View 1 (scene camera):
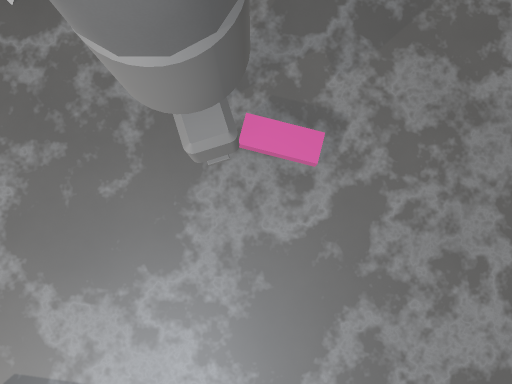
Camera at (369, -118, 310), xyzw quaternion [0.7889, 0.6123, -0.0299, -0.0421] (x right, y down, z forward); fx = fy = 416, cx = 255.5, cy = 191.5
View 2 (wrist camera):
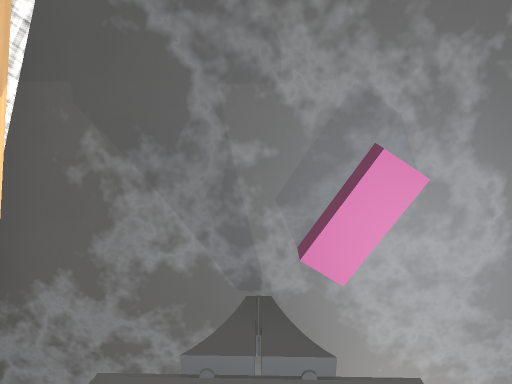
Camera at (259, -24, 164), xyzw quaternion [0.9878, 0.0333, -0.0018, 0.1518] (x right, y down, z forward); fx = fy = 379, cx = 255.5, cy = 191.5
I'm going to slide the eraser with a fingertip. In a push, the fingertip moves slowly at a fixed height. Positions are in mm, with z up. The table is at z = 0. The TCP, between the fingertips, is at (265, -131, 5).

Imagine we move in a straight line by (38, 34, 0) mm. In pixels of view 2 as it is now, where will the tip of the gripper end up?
(346, 245)

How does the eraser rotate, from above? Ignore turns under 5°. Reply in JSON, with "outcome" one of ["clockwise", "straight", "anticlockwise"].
{"outcome": "anticlockwise"}

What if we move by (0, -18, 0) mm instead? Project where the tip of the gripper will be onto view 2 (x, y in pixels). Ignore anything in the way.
(256, 336)

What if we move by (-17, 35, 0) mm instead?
(227, 235)

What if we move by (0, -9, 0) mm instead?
(257, 319)
